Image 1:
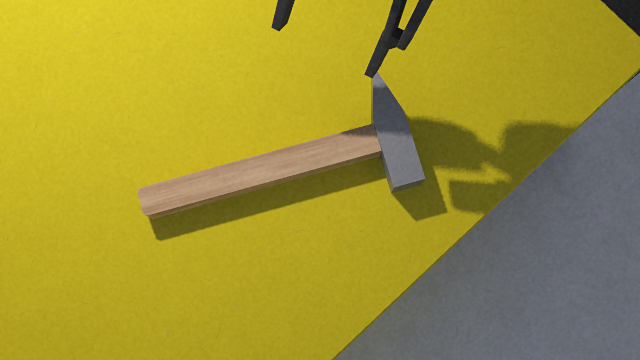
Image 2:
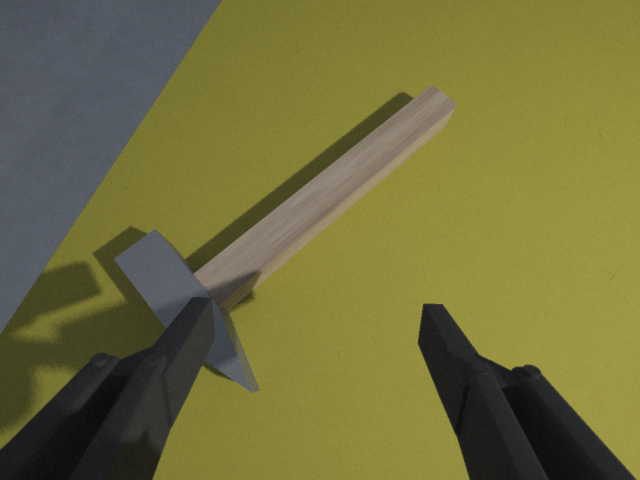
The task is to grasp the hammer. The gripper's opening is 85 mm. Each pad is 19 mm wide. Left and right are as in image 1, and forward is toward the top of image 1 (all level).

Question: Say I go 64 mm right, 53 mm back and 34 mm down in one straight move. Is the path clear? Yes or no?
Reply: Yes
